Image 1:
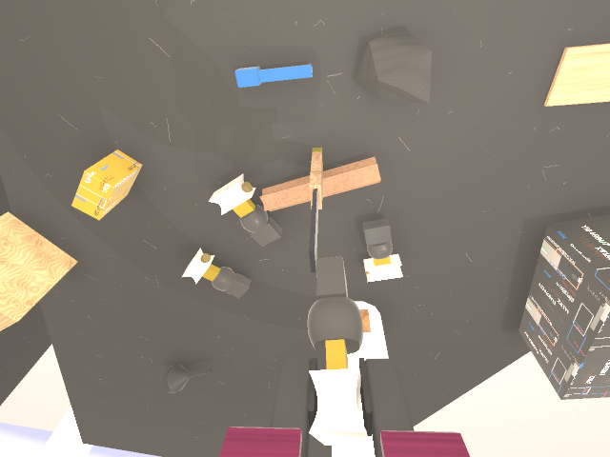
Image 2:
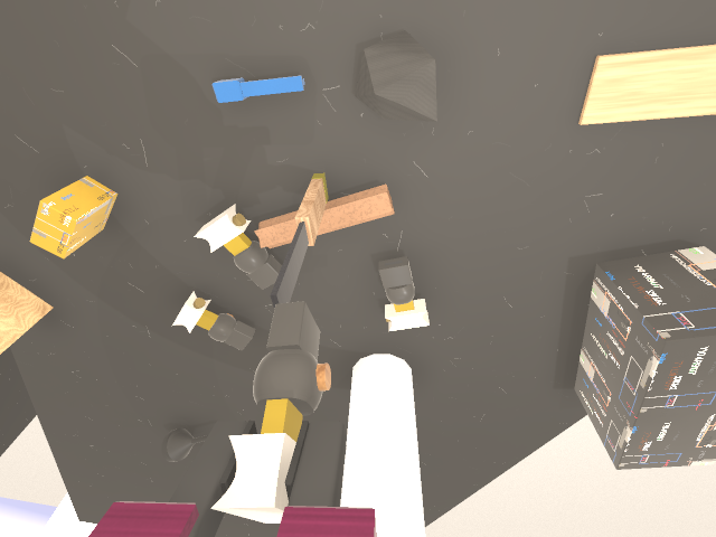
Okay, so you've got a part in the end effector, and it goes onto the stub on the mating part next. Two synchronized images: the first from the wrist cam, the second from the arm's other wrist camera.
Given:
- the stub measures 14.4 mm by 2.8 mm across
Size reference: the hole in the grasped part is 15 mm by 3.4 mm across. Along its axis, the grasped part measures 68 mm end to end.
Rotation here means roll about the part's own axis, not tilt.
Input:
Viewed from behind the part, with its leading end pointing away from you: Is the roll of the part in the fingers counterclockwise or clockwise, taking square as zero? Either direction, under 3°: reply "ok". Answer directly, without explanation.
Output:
Counterclockwise

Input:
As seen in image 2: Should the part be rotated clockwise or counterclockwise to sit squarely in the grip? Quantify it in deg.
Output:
5° clockwise
